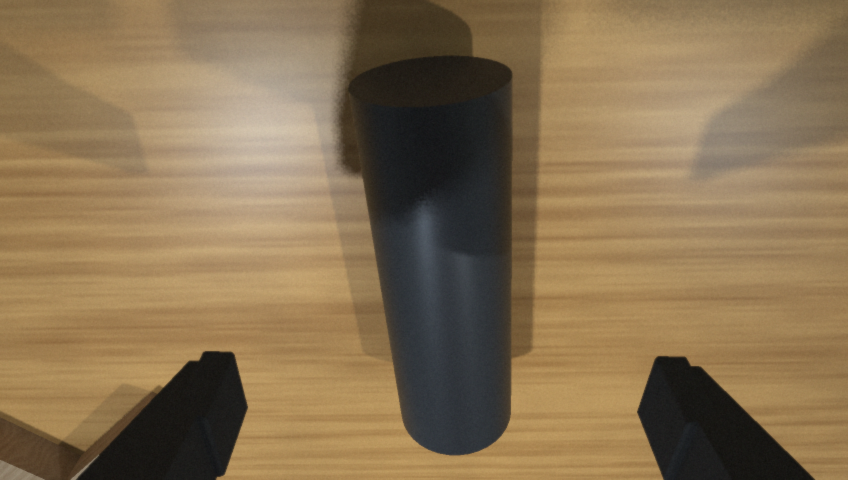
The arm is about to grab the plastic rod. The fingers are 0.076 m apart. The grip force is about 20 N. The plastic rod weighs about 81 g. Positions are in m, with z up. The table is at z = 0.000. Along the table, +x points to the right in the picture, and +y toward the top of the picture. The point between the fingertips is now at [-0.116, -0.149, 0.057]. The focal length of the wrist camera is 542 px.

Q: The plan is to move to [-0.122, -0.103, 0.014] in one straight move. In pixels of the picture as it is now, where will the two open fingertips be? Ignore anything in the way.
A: [233, 67] and [598, 70]

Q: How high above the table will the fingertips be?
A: 0.014 m

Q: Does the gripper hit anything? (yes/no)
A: no
